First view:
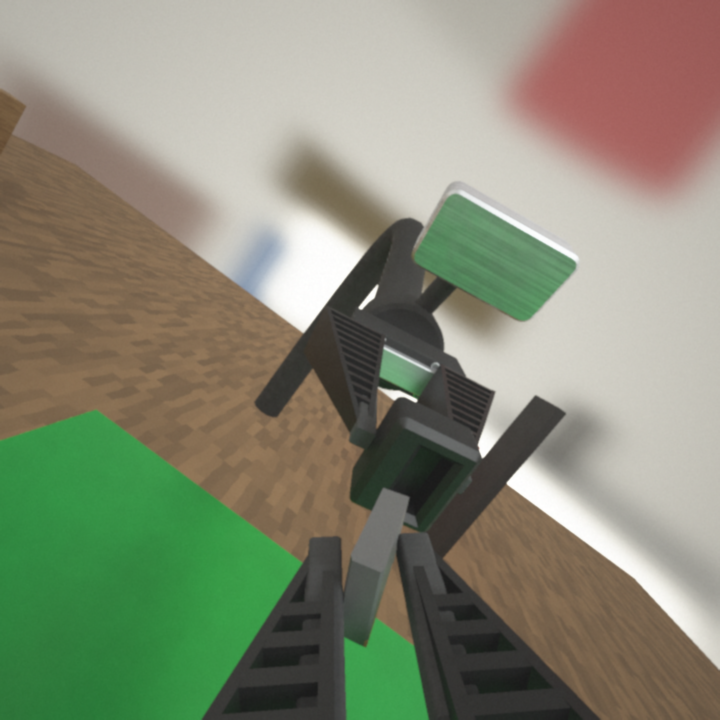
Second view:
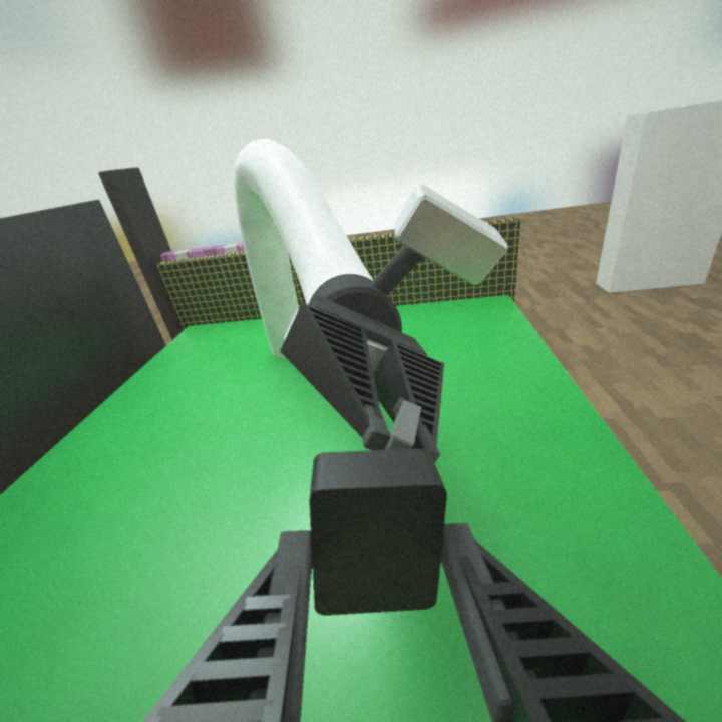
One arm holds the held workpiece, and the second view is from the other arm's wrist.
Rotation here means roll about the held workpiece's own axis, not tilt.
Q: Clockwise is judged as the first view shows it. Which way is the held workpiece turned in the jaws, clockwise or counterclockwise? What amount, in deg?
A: clockwise, 10°
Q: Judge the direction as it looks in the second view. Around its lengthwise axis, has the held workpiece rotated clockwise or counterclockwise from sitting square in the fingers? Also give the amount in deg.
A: counterclockwise, 10°
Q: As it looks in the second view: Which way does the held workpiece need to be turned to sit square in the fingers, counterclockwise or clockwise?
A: clockwise
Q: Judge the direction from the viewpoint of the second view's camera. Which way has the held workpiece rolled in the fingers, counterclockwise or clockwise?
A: counterclockwise
